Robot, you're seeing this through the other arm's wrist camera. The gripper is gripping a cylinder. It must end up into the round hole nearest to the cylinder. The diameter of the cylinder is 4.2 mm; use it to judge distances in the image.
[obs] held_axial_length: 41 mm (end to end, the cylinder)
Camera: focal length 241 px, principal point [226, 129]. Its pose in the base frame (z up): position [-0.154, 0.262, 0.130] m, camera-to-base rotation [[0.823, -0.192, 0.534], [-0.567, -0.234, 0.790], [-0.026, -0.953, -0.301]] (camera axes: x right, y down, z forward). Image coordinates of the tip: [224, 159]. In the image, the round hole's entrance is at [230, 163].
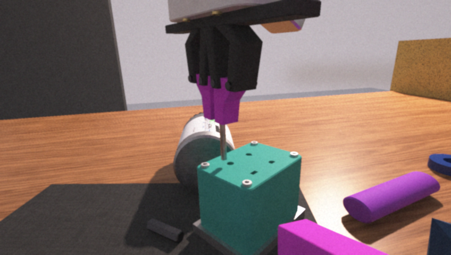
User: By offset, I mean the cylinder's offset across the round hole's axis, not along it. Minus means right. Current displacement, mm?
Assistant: 4.3 mm
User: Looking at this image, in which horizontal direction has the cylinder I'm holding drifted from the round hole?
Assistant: To the left.
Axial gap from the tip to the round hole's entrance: 0.47 cm
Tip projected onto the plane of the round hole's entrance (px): [224, 165]
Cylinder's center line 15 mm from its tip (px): [223, 138]
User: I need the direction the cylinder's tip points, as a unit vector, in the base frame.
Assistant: [0.00, -0.03, -1.00]
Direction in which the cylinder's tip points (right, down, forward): [0.04, 0.96, 0.28]
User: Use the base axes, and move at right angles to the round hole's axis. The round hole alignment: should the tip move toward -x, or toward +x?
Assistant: +x
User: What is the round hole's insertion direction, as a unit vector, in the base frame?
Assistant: [0.00, 0.00, -1.00]
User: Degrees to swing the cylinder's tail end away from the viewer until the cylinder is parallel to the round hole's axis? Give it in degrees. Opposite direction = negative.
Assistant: -1.6
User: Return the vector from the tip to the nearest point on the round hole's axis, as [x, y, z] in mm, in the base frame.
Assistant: [5.2, -0.1, 0.0]
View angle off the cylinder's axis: 67.0 degrees
